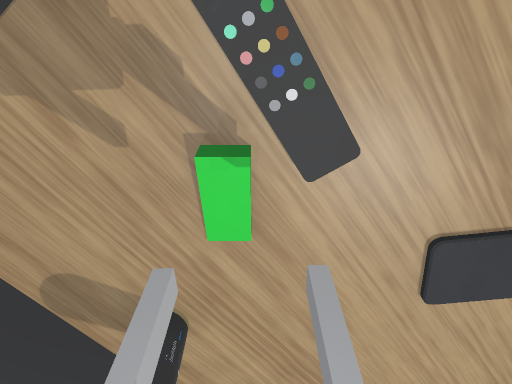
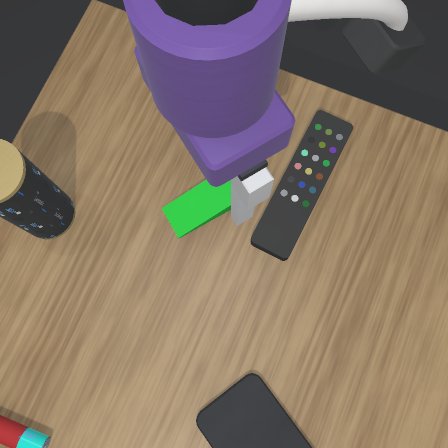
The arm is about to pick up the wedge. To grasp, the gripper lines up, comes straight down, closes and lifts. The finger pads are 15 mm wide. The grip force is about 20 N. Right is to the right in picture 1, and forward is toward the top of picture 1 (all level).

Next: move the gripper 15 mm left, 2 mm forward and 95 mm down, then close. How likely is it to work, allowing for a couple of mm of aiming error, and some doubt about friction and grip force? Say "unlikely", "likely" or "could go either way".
likely

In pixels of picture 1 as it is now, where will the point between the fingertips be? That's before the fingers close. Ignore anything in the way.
(226, 184)

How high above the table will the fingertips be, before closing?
5 mm

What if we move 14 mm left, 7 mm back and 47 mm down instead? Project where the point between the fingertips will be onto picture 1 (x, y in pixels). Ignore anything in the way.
(221, 232)

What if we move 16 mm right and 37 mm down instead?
(271, 233)

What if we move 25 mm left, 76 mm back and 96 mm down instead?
(218, 265)

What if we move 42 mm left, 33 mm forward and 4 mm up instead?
(138, 224)
